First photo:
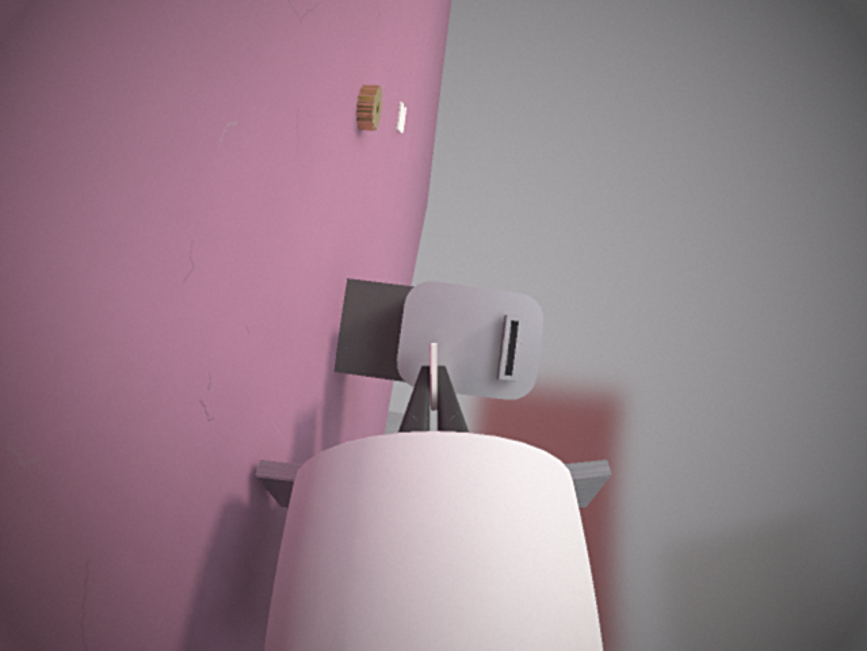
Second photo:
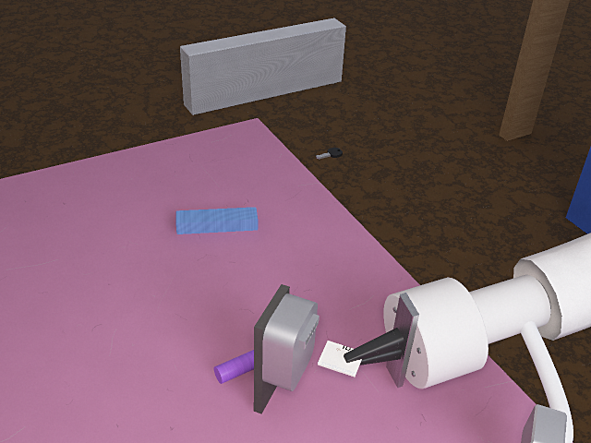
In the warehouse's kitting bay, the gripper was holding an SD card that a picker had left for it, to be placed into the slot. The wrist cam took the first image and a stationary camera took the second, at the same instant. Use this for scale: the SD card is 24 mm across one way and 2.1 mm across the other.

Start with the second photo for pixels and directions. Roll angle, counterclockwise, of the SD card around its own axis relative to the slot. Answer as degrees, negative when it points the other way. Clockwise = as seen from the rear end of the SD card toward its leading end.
8

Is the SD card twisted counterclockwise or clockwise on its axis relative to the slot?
Counterclockwise

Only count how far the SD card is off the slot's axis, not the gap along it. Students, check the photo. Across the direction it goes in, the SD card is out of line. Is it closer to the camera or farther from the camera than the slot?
Farther
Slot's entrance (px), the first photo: [511, 348]
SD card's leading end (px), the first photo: [431, 370]
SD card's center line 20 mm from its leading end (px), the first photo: [432, 374]
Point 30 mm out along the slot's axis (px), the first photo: [529, 348]
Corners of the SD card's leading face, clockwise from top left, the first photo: [428, 343], [433, 343], [433, 397], [428, 397]
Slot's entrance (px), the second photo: [312, 332]
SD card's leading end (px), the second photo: [322, 352]
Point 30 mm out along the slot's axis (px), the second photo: [348, 344]
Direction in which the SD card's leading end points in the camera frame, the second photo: [-0.93, -0.25, 0.28]
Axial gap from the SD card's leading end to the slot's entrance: 6 mm
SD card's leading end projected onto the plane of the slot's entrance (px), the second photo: [316, 350]
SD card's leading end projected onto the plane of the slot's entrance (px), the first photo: [431, 369]
